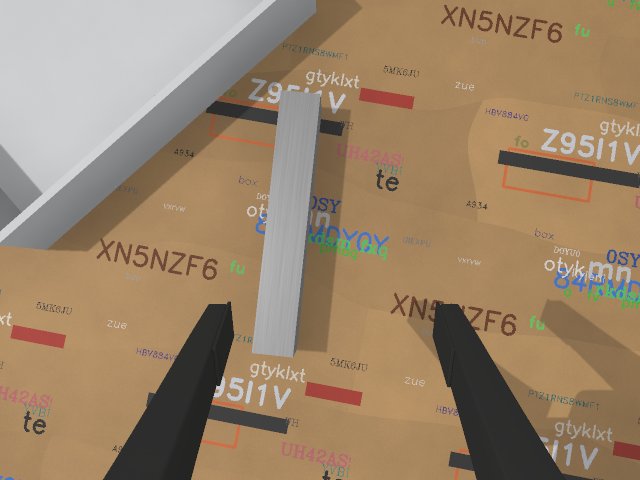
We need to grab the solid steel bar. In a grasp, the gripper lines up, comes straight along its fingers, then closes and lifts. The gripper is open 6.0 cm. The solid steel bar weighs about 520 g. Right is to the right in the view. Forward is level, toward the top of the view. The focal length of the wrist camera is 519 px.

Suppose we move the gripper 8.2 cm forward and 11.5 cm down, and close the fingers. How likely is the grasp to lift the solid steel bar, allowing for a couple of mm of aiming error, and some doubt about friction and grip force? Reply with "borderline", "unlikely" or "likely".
borderline

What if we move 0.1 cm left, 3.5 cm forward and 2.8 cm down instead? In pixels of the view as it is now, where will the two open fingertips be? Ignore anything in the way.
[245, 215] and [414, 214]

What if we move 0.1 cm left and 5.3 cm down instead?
[254, 308] and [404, 308]

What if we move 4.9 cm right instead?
[396, 319] and [600, 319]

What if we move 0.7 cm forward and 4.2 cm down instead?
[254, 292] and [412, 292]

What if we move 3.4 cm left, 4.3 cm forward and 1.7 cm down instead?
[143, 186] and [319, 185]

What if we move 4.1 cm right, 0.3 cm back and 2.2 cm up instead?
[375, 335] and [615, 336]

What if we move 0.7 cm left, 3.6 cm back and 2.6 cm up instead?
[181, 475] and [427, 477]

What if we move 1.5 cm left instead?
[181, 318] and [382, 318]
